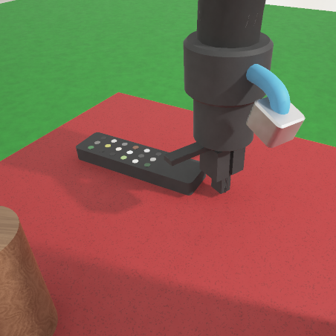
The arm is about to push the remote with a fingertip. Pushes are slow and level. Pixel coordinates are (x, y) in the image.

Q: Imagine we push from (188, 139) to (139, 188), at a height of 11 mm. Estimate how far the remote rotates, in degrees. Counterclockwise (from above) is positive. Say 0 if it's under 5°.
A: -46
